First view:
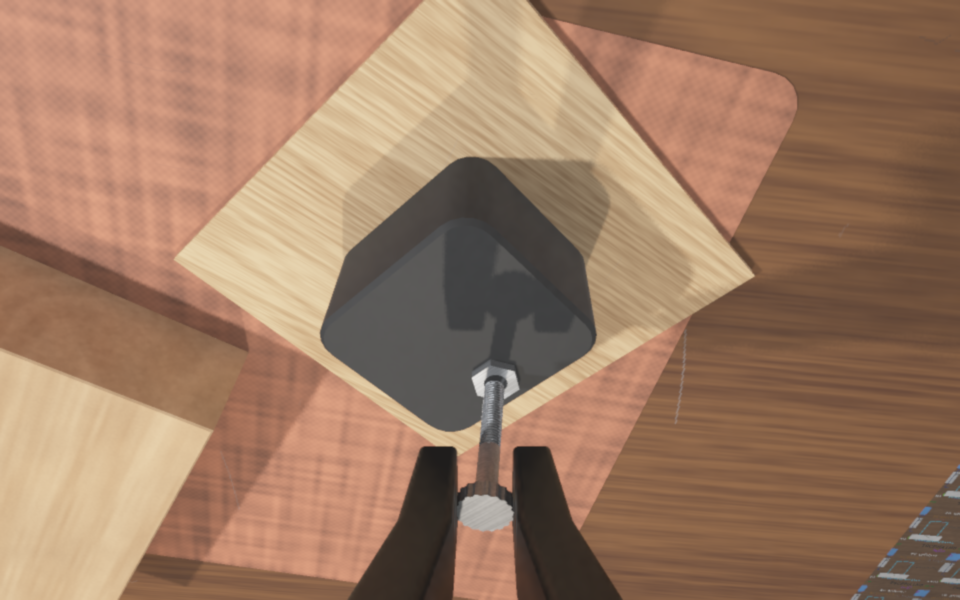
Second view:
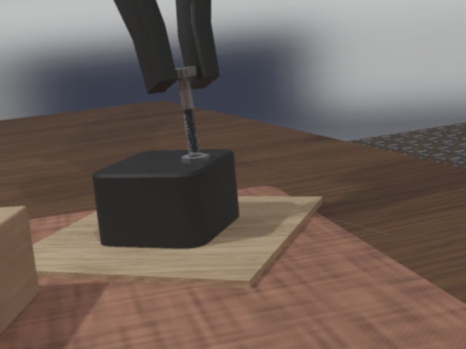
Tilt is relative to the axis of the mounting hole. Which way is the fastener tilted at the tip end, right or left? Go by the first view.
Right
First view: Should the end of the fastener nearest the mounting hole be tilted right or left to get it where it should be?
left
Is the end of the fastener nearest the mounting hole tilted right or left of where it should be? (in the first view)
right
